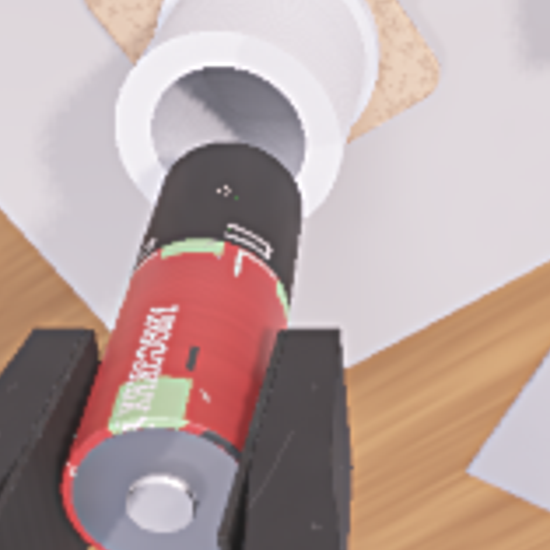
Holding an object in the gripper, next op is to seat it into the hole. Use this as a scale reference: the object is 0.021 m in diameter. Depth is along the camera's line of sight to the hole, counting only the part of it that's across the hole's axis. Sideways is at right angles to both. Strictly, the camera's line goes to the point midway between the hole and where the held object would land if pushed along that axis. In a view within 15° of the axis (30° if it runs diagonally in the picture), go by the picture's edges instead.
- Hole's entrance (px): (228, 139)
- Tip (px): (232, 205)
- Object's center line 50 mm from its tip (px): (187, 394)
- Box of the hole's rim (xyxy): [150, 66, 305, 207]
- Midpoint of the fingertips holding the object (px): (198, 400)
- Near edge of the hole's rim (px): (256, 74)
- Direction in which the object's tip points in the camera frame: [-0.08, -0.52, 0.85]
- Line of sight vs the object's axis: 27 degrees
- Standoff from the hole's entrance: 12 mm
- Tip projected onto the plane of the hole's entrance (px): (246, 169)
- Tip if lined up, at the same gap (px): (212, 173)
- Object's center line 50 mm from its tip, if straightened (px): (154, 395)
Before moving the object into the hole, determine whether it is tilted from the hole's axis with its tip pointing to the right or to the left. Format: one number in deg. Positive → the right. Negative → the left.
-4
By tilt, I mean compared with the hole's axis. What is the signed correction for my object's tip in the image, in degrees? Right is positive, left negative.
4°
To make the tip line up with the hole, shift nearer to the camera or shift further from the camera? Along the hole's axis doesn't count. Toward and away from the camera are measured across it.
Nearer
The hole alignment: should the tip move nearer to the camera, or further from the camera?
Nearer
